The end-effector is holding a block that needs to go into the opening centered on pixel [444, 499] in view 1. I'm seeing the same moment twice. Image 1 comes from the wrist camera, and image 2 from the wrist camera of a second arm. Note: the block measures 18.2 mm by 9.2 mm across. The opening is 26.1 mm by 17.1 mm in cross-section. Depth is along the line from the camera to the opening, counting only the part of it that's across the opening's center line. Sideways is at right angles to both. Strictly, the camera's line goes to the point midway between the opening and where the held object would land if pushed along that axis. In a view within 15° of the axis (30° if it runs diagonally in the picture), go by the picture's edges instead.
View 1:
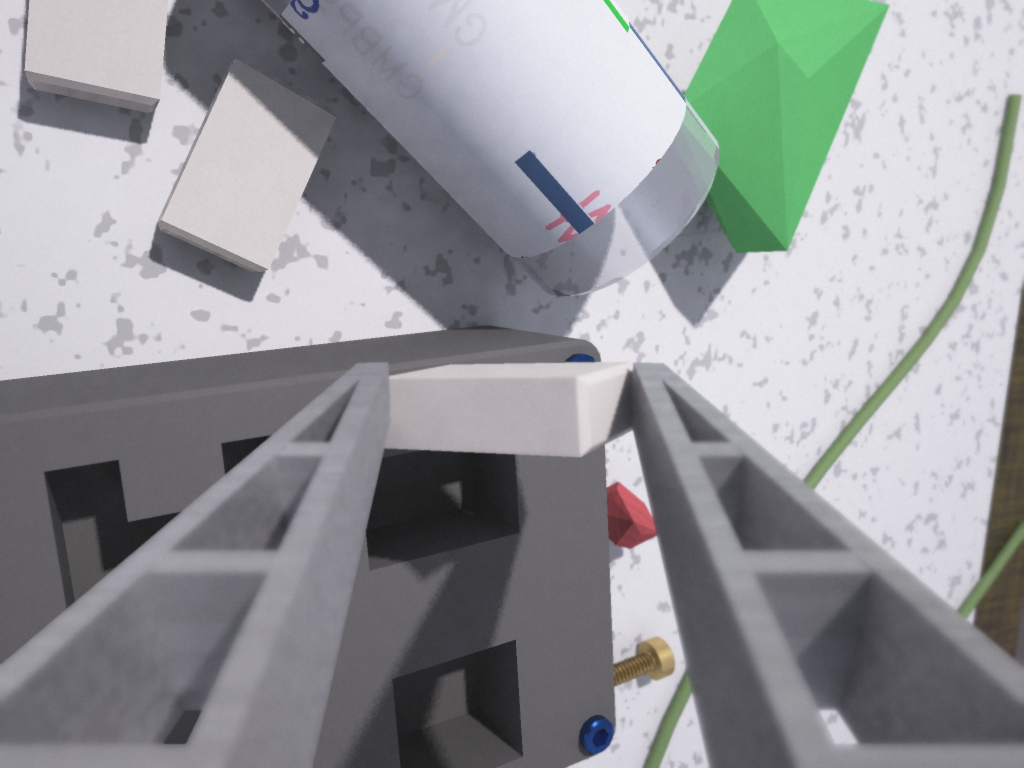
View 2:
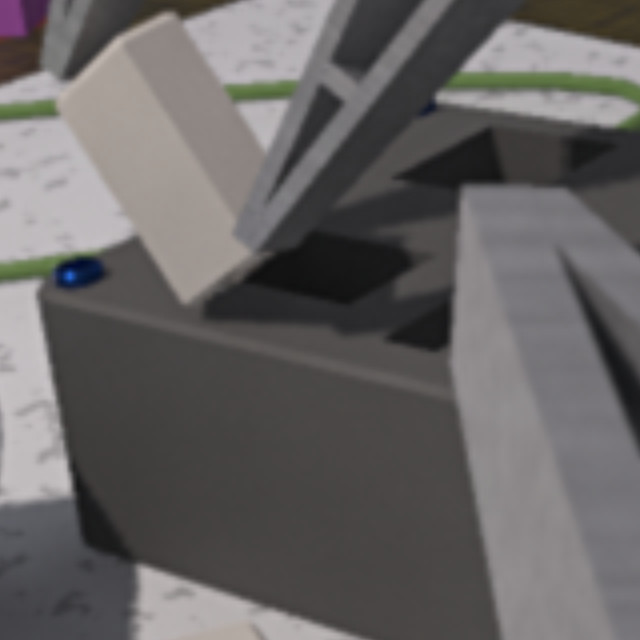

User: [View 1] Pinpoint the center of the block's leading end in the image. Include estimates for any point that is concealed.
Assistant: (411, 403)
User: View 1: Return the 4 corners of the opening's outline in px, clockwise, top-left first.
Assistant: (359, 462), (513, 433), (519, 532), (369, 570)
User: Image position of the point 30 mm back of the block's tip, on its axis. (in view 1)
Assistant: (608, 405)
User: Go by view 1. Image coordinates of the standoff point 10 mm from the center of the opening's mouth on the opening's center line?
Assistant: (471, 517)
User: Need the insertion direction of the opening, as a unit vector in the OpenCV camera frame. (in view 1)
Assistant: [-0.47, -0.13, 0.87]
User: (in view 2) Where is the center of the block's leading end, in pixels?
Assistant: (250, 269)
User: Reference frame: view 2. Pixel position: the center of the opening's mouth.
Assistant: (315, 263)
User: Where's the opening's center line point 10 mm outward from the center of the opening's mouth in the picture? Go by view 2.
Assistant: (304, 189)
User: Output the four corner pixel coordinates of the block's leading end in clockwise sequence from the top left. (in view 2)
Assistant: (197, 305), (262, 257), (304, 232), (239, 281)
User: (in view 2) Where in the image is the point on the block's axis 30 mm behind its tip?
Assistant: (114, 60)
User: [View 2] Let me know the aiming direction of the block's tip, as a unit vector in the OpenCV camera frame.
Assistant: [0.54, 0.84, -0.09]
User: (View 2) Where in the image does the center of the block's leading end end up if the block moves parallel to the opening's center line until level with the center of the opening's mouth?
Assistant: (259, 324)
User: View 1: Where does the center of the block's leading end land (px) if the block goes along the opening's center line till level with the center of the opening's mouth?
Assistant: (394, 396)
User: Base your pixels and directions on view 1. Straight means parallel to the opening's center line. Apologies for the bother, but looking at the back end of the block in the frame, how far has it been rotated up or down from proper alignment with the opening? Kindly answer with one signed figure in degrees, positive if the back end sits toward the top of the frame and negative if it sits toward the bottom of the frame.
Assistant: +21.2°
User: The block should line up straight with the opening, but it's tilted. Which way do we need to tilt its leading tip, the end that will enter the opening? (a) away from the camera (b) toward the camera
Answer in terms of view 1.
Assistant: a
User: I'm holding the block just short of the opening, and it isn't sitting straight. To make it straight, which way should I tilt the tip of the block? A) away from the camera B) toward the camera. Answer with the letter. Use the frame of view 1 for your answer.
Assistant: A
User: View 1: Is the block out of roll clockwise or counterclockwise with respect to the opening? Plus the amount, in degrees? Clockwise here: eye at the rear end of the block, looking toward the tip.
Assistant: Clockwise, 3.0°
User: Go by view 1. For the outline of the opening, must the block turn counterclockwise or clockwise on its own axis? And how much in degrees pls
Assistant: Counterclockwise, 3.0°
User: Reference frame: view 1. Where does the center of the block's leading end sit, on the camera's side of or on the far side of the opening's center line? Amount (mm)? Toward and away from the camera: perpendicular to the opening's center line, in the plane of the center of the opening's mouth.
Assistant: Camera's side, 16 mm
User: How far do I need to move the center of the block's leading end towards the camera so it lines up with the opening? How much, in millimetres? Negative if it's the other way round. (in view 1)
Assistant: -16
